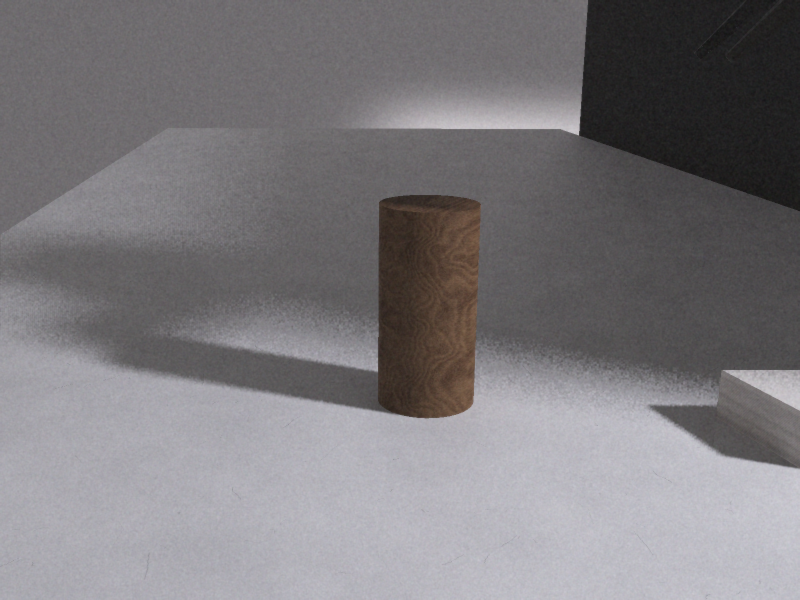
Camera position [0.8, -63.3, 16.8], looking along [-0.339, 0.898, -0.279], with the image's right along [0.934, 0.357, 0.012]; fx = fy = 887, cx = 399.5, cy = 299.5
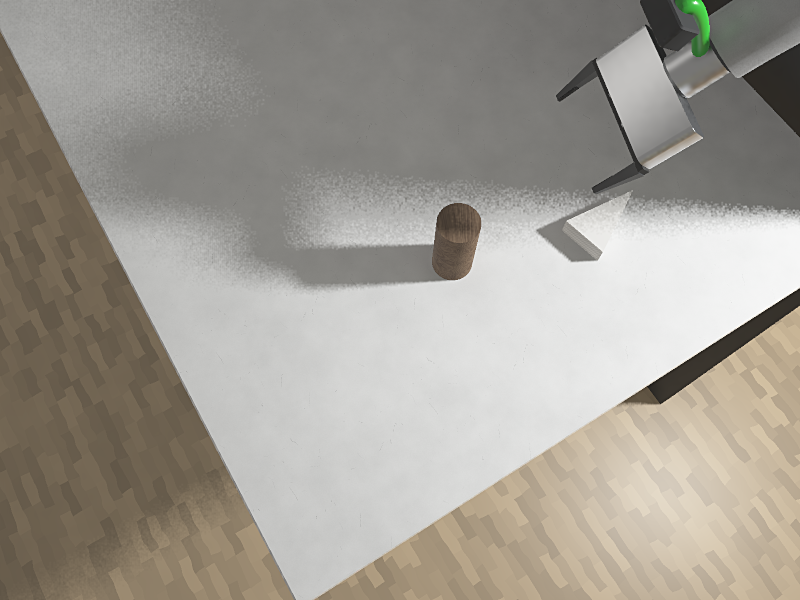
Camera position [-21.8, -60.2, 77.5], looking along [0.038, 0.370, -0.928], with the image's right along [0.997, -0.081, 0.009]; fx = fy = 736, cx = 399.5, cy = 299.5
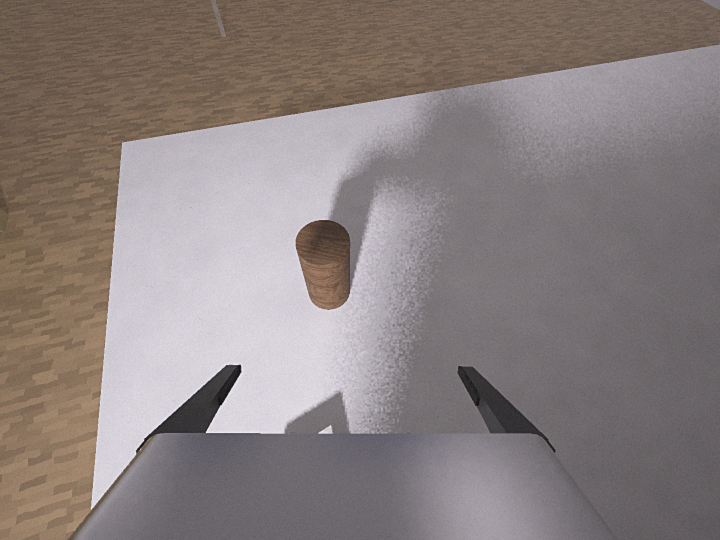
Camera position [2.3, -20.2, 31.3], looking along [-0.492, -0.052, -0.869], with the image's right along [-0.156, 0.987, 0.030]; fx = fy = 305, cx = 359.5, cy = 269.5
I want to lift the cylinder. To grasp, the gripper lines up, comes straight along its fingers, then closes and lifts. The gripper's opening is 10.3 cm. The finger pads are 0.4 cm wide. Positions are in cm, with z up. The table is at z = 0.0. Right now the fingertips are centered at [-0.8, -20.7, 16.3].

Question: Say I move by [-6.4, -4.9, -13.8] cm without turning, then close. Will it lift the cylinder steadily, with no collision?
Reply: No.

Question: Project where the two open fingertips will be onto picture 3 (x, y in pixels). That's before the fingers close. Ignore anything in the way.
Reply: [259, 323] and [365, 324]
